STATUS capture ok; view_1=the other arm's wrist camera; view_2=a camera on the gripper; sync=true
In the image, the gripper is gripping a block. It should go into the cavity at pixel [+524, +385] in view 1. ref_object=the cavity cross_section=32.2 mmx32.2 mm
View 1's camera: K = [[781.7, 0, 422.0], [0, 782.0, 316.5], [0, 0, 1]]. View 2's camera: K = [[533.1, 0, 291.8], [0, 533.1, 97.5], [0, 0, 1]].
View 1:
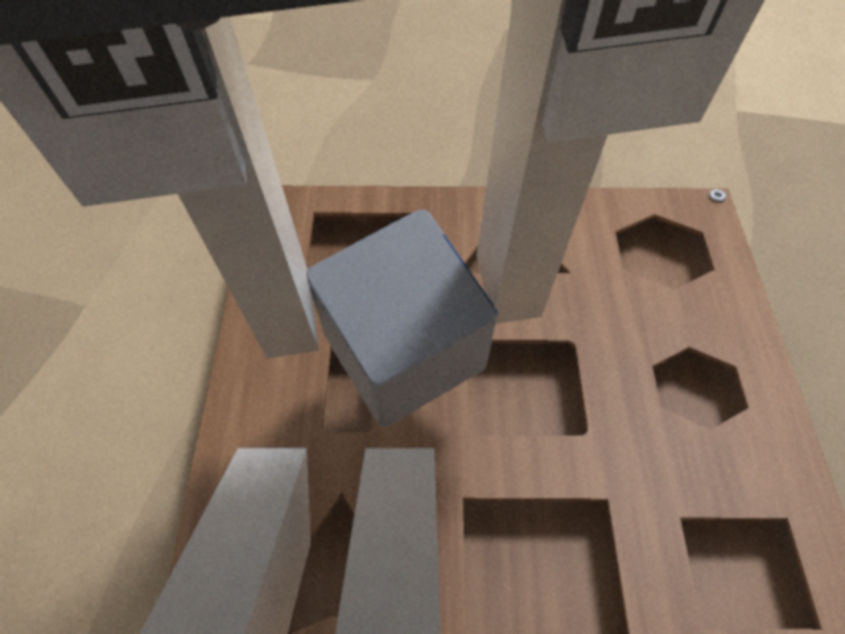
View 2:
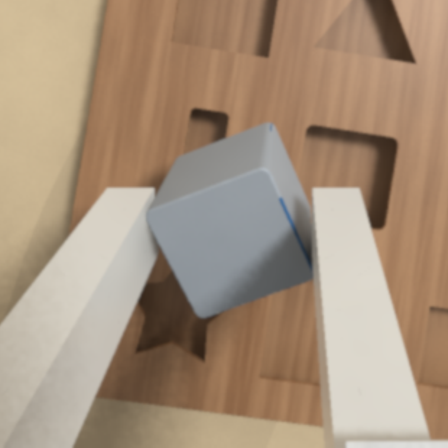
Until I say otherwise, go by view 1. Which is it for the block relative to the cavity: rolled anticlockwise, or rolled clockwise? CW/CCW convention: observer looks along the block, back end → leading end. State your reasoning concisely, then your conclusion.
Across its leading end, its midline runs from (351, 377) to (454, 319)
Matched to the cavity, that would run from (344, 347) to (463, 348)
So it's rolled about 32° anticlockwise
Answer: Anticlockwise
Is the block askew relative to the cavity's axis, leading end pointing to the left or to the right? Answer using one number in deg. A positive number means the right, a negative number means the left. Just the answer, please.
-1
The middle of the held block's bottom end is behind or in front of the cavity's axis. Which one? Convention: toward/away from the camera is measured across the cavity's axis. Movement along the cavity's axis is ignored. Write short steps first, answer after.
Leading end at (404, 347), cavity at (524, 385)
Gap along the axis ≈ 23.0 mm
Pushed straight in, it lands at (405, 397)
Its miss has a component of 22.9 px toward the viewer
Scale that way ≈ 3.0 px/mm
Offset = 22.9 / 3.0 = 7.6 mm
Answer: In front
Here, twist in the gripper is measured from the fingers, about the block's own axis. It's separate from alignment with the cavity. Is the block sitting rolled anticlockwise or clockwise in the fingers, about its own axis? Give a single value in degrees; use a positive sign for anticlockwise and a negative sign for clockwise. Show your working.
Across its leading end, its midline runs from (351, 377) to (454, 319)
Square in the fingers, that would run from (344, 356) to (463, 338)
So it's rolled about 22° anticlockwise
Answer: 22
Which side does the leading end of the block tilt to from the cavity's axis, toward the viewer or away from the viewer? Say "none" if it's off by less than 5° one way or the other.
Away
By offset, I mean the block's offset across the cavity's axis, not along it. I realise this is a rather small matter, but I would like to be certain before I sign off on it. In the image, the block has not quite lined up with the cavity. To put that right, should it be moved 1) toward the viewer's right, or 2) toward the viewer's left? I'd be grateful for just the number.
1
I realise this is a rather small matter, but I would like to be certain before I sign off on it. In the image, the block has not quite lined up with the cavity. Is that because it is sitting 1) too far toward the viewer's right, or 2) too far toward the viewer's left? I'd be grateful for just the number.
2
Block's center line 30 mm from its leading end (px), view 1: (401, 299)
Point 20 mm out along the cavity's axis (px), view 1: (533, 342)
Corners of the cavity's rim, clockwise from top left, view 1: (465, 339), (575, 339), (589, 436), (469, 435)
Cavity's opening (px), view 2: (346, 177)
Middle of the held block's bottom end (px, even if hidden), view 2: (243, 185)
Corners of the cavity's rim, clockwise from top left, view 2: (306, 123), (399, 138), (384, 231), (291, 217)
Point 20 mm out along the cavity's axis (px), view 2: (355, 187)
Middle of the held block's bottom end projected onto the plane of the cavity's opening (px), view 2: (246, 174)
